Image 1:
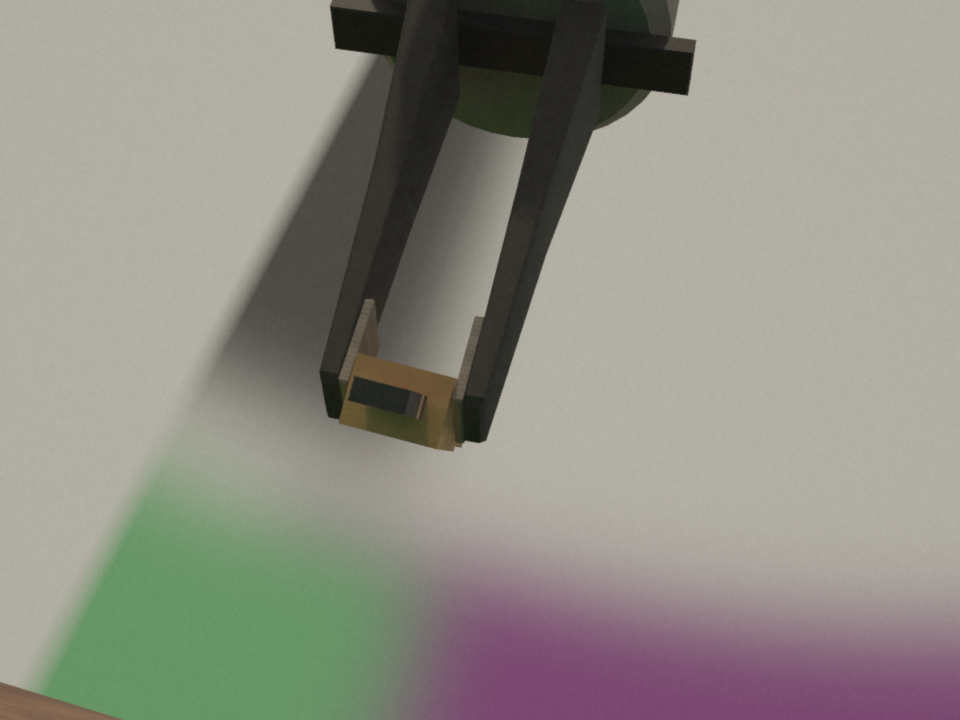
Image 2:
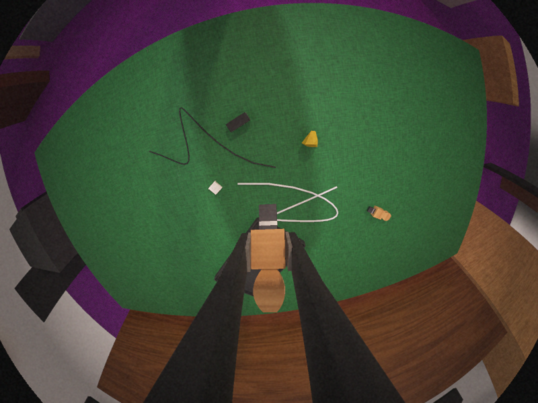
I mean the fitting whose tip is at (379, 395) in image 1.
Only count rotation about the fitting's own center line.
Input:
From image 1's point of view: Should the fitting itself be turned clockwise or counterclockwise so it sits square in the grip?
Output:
counterclockwise
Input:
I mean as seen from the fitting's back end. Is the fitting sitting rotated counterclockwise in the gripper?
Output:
yes
